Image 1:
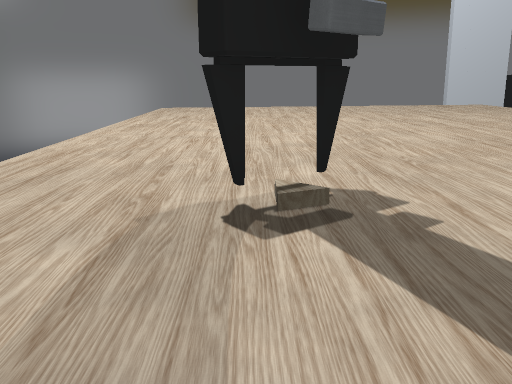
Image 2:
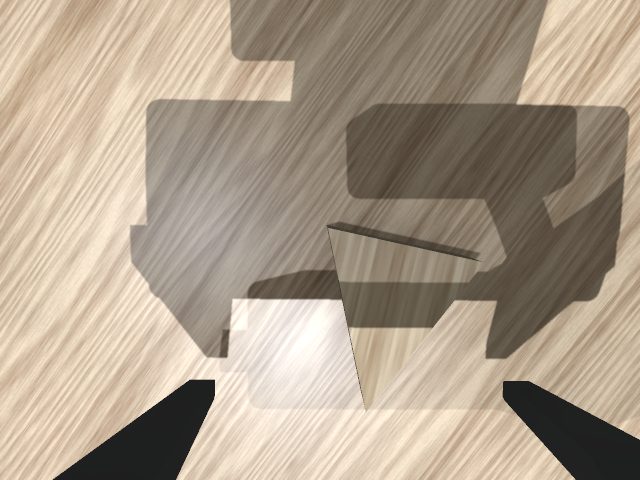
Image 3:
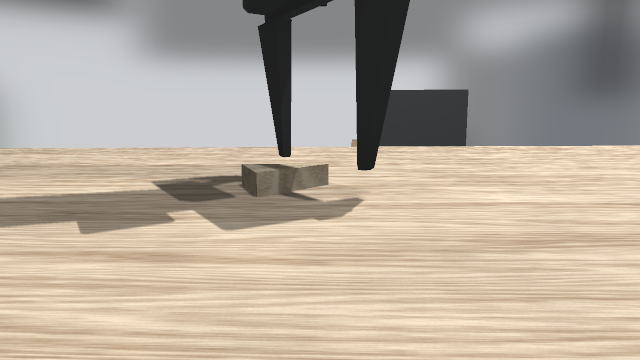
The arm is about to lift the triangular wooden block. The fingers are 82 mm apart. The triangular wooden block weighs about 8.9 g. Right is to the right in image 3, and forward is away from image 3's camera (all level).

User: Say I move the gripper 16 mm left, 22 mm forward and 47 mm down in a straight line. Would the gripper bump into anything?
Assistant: Yes
